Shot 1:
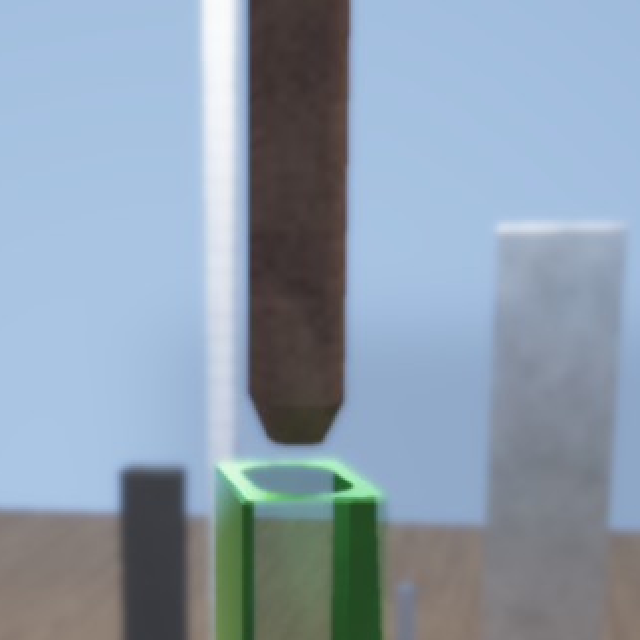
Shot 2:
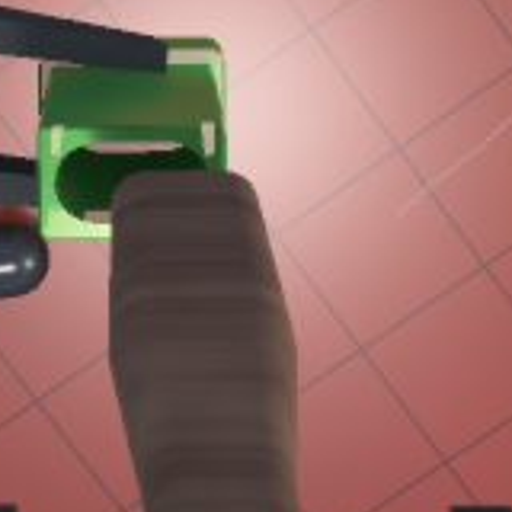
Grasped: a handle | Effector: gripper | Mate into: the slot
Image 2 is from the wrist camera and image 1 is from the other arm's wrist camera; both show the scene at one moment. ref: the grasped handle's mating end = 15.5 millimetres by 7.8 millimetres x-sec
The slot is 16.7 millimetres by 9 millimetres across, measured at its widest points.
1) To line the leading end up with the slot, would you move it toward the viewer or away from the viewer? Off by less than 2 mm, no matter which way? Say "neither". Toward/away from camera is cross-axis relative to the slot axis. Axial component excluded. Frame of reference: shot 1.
toward

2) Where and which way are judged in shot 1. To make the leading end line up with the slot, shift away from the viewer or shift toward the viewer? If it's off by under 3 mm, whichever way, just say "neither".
toward

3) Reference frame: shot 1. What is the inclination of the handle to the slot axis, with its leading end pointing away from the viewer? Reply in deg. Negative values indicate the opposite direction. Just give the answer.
-0.4

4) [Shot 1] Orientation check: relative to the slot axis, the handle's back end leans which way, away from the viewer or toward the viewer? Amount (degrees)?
0.4° away
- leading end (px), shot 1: [293, 439]
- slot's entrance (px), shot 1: [294, 478]
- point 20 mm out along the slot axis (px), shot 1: [297, 256]
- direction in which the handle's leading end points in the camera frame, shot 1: [0.01, 0.97, 0.23]
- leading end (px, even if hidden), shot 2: [183, 197]
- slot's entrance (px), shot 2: [131, 183]
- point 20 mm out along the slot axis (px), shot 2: [131, 231]
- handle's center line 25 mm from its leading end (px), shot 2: [191, 261]
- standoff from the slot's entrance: 2.8 mm
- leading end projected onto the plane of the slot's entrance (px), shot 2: [183, 191]
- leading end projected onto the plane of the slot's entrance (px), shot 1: [293, 468]
